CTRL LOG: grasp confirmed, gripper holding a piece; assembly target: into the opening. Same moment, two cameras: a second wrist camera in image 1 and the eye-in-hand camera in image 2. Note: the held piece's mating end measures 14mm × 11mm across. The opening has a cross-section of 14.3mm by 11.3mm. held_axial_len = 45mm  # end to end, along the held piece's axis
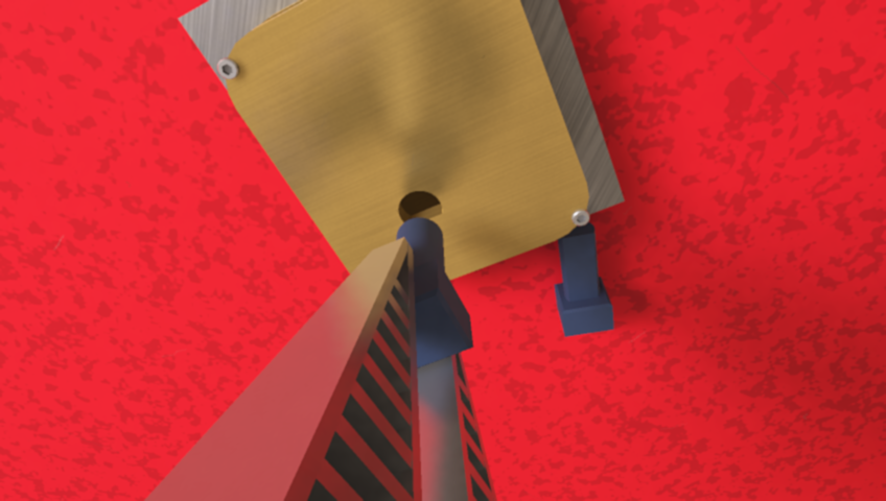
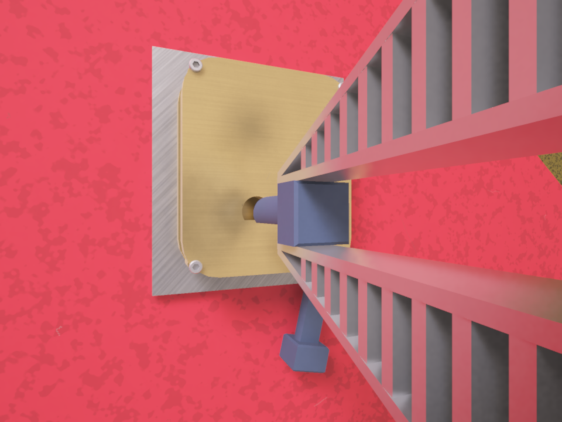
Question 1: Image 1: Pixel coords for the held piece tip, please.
(419, 238)
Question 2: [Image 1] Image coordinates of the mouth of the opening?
(420, 210)
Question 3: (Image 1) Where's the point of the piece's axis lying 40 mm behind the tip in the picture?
(418, 323)
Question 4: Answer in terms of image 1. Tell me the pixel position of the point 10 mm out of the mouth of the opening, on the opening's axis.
(418, 226)
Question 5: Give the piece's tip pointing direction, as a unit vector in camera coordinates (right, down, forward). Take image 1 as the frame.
[-0.03, -0.53, 0.85]
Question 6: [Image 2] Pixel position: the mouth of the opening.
(256, 211)
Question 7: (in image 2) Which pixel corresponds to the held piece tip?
(269, 213)
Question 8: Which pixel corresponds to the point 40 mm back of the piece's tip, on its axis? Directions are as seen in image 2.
(316, 213)
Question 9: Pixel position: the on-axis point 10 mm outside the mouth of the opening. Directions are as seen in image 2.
(263, 211)
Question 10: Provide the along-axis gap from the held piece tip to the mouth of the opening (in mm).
16.1 mm
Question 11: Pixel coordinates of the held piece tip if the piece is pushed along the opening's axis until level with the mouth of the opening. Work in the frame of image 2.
(257, 213)
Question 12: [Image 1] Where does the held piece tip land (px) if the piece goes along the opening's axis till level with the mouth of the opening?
(421, 211)
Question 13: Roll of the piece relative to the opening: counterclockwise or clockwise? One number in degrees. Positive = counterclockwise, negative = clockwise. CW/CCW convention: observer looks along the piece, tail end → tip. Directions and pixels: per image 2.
0
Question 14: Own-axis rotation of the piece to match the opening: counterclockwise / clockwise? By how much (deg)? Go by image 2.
0 degrees
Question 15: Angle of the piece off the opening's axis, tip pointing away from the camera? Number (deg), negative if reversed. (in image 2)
-2
